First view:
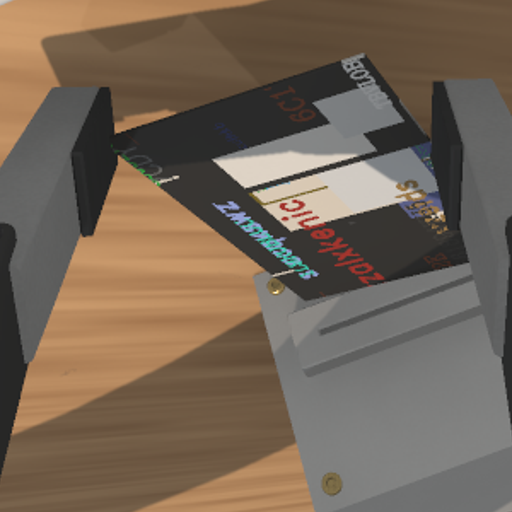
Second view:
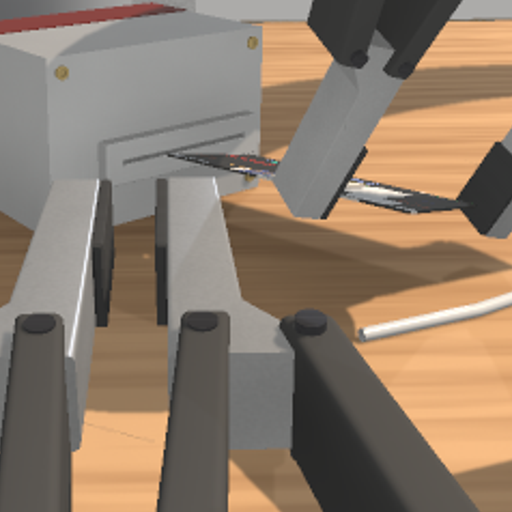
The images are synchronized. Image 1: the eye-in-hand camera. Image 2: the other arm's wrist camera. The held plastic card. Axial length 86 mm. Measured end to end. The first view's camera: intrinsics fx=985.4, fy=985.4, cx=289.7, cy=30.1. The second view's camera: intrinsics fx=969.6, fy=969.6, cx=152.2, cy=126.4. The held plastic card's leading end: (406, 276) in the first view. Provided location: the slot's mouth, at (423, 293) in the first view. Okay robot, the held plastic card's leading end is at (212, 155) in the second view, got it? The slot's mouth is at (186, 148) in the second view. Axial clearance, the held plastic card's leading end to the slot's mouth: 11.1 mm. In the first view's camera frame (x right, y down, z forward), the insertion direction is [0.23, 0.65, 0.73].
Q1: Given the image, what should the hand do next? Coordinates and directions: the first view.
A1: Swing the held plastic card's tail end 14.4° to the right, pivoting on its tip. Turn it 14.5° anticlockwise, as seen from its tail end. Shift the held plastic card 3 mm to the right. Then slide it straight in.
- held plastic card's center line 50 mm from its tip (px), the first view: (314, 186)
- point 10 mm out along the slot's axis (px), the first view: (417, 275)
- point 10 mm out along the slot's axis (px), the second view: (204, 155)
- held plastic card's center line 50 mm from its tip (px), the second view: (339, 184)
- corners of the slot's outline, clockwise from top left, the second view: (126, 160), (241, 134), (241, 137), (126, 164)
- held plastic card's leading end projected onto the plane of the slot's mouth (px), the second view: (192, 147)
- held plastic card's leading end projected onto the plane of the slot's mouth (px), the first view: (412, 297)

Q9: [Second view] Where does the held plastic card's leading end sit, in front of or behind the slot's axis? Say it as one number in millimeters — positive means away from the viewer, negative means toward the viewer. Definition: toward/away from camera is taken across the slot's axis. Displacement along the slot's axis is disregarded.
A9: 2

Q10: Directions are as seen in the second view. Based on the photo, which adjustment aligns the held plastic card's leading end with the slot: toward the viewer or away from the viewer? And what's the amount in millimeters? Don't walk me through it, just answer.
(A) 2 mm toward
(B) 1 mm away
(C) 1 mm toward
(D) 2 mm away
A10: A
